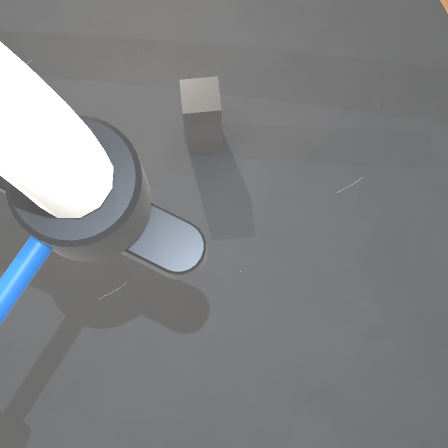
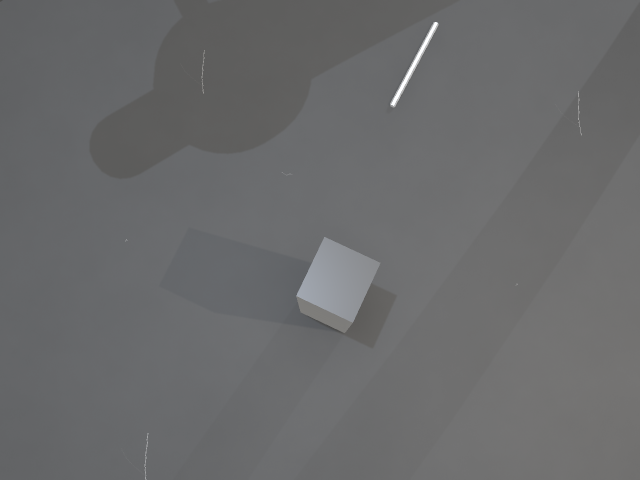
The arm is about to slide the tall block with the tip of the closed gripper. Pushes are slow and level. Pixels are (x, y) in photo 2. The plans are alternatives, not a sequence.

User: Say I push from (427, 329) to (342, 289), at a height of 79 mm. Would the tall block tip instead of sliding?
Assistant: Yes.

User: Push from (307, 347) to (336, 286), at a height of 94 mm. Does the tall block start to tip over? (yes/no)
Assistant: yes
